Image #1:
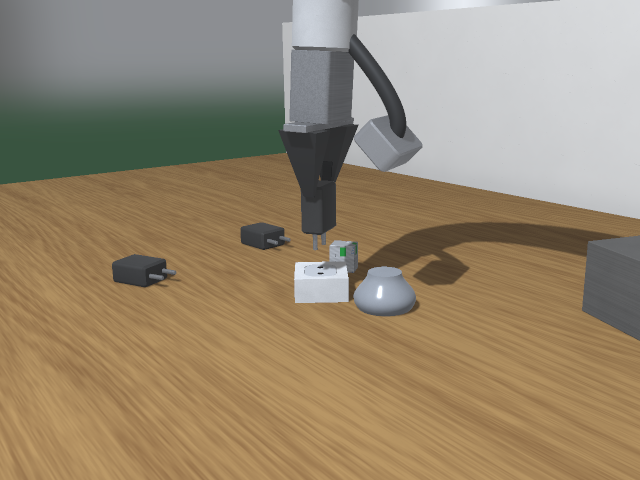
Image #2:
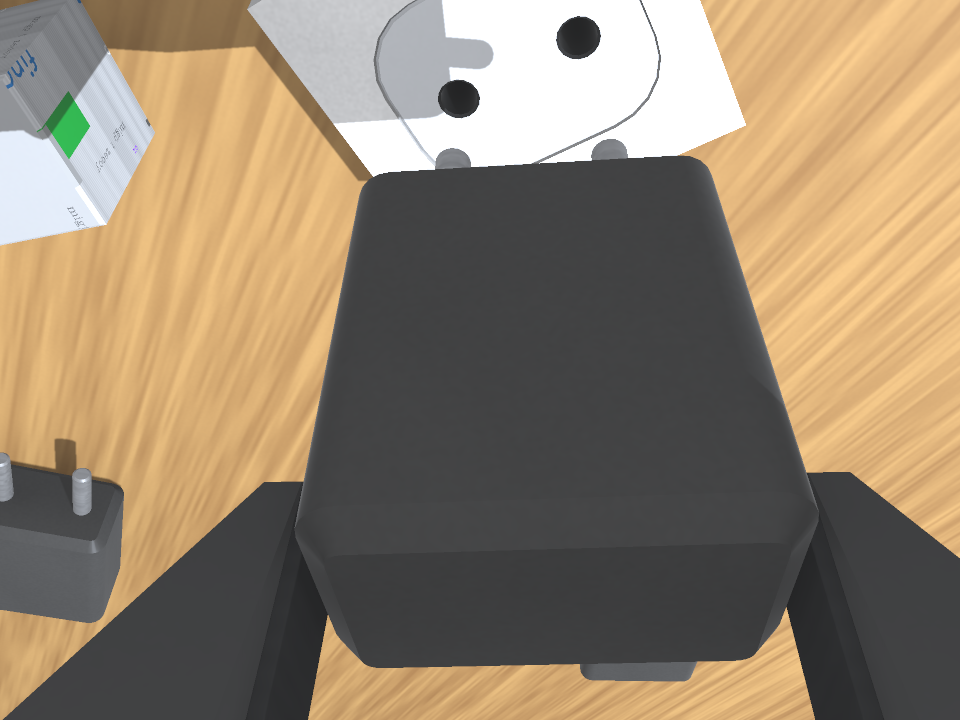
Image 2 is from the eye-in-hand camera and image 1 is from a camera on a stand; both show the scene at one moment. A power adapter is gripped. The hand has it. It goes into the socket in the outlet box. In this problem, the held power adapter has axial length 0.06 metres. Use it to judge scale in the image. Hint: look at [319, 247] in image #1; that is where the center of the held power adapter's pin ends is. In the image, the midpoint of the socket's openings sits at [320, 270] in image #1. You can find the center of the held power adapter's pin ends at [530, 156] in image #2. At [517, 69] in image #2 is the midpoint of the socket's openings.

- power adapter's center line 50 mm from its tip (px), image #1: [318, 194]
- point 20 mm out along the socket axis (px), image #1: [320, 249]
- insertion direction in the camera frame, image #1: [0.02, 0.96, 0.26]
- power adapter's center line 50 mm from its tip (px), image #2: [548, 495]
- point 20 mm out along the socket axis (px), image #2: [520, 145]
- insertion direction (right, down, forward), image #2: [0.01, -0.72, 0.70]
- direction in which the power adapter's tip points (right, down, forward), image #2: [0.01, -0.72, 0.70]
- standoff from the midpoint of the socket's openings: 22.9 mm
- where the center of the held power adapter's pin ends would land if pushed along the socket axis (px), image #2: [525, 68]
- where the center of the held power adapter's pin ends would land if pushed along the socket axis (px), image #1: [320, 270]

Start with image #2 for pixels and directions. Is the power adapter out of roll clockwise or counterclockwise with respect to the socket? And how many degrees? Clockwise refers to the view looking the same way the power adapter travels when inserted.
clockwise, 25°

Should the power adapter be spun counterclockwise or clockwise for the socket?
Counterclockwise

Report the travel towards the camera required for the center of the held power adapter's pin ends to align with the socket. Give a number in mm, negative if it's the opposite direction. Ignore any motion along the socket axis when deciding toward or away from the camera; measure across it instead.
-0.1

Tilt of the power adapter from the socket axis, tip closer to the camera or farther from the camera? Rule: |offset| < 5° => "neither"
neither

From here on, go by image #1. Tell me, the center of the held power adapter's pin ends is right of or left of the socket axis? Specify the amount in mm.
left, 0.4 mm
